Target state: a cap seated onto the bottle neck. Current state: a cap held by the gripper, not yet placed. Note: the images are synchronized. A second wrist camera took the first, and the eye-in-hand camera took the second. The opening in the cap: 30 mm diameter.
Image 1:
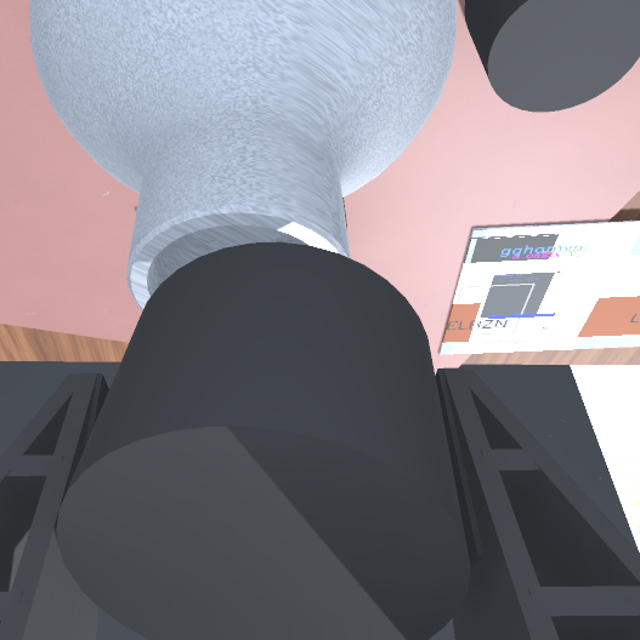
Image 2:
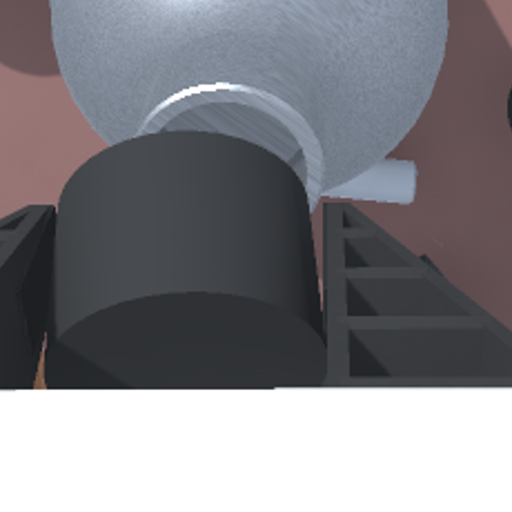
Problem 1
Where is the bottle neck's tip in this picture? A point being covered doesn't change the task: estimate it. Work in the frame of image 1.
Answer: (239, 287)

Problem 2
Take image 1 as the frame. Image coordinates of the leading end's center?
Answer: (279, 366)

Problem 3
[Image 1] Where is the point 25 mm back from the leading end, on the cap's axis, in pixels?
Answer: (257, 566)

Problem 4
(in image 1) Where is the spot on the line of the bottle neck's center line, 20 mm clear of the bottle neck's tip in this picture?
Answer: (237, 433)

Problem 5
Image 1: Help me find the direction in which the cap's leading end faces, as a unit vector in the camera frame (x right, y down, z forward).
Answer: [0.11, -0.53, 0.84]

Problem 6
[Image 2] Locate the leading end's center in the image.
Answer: (185, 216)

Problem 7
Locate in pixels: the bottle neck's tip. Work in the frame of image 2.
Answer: (227, 173)

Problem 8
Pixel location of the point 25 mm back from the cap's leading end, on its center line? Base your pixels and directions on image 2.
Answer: (188, 372)

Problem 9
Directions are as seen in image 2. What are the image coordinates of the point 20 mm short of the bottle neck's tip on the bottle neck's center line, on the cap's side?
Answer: (214, 251)

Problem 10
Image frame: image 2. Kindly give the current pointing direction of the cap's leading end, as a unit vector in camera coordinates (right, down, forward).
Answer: [-0.10, -0.74, 0.66]

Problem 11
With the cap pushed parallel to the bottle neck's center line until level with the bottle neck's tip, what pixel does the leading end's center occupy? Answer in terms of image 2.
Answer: (194, 173)

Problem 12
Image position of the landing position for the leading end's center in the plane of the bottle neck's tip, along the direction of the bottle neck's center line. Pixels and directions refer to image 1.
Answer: (277, 287)

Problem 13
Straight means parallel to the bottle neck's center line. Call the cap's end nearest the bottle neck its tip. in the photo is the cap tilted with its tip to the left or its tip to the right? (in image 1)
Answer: right

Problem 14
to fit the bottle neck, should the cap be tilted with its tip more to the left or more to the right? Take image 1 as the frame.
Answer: left

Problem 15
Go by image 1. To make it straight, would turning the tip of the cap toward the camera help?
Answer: Yes

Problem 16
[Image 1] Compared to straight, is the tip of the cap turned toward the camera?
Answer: No

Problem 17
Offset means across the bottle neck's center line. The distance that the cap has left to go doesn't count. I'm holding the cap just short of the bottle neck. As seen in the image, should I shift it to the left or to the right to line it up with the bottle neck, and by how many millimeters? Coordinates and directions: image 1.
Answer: To the left, 5 mm
